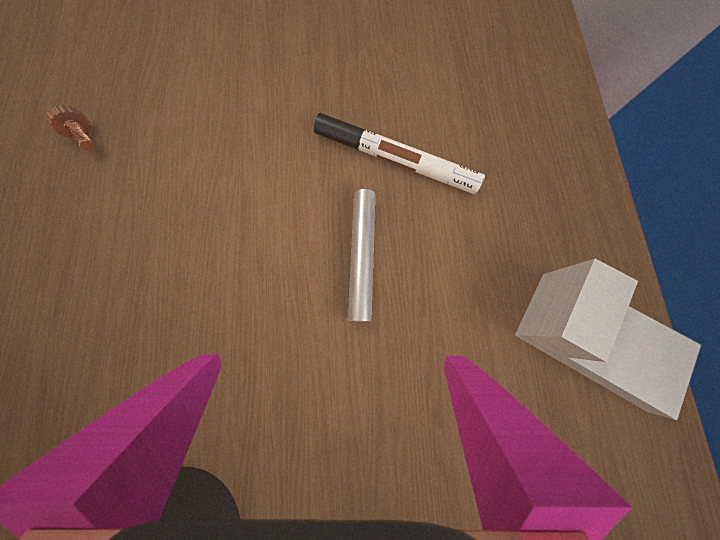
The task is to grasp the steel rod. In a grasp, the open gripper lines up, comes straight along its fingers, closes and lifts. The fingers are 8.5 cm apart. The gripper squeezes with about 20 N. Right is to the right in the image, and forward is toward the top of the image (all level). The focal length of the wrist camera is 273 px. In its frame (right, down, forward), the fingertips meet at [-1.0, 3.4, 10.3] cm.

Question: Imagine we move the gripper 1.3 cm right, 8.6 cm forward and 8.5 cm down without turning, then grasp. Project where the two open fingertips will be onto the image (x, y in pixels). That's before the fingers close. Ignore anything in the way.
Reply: [306, 227] and [419, 228]

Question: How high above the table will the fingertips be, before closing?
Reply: 1.0 cm

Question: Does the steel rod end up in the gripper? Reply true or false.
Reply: true

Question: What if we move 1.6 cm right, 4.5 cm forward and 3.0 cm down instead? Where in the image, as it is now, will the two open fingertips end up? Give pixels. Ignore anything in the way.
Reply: [288, 263] and [451, 264]

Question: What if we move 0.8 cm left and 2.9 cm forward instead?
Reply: [207, 284] and [419, 285]

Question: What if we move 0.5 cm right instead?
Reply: [233, 359] and [457, 360]

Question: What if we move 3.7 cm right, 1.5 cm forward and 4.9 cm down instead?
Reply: [331, 323] and [481, 323]

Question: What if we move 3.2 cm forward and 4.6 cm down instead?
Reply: [266, 291] and [416, 292]

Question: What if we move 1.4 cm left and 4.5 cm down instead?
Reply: [235, 350] and [393, 351]

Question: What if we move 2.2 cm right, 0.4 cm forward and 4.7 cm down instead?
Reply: [303, 342] and [458, 342]

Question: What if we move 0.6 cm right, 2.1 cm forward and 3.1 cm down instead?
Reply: [268, 310] and [435, 311]
